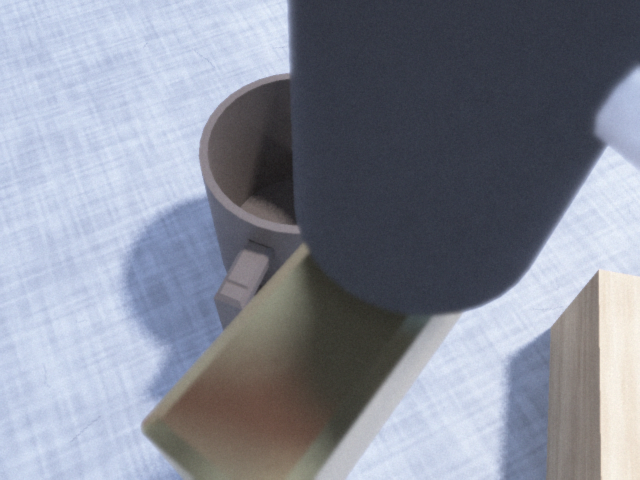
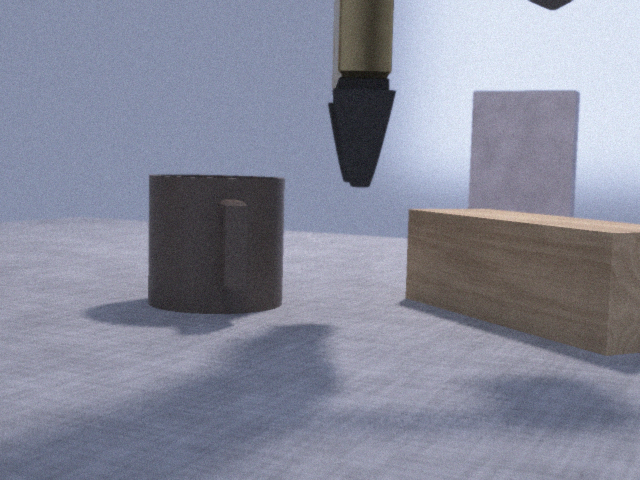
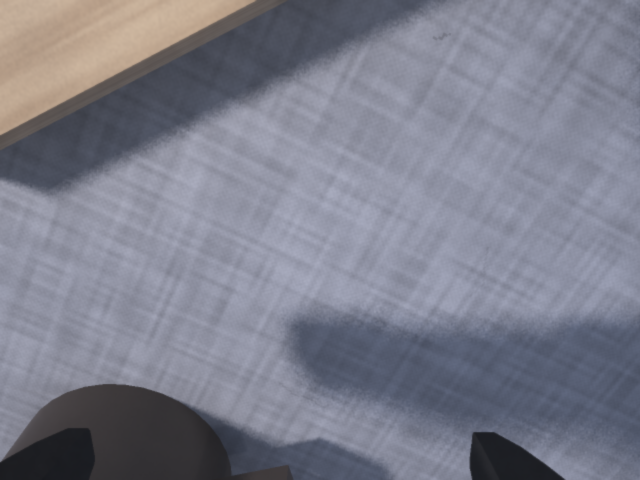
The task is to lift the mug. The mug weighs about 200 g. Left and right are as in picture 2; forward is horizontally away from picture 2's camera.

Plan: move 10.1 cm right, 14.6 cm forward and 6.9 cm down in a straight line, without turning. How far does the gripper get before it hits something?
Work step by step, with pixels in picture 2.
Path of the gripper's tip: (355, 184) to (487, 280)
Height above the table: 7.7 cm to 0.8 cm
After 6.9 cm, a finger hits the block at (413, 209).
Answer: About 6.9 cm
